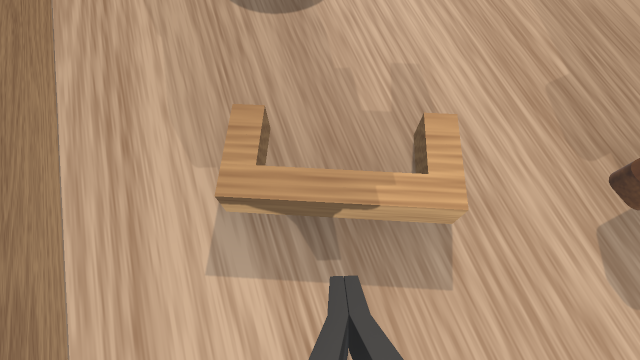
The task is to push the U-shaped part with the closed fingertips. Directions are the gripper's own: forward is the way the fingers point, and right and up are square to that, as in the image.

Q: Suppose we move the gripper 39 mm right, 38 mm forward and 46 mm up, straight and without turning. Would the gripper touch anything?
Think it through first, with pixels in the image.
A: Path of the gripper's tip: (343, 293) to (416, 164)
Height above the table: 18 mm to 24 mm
After 46 mm, a finger hits the U-shaped part at (405, 206).
Answer: Yes.

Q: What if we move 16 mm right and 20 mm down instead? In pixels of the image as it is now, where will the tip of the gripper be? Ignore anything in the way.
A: (377, 327)
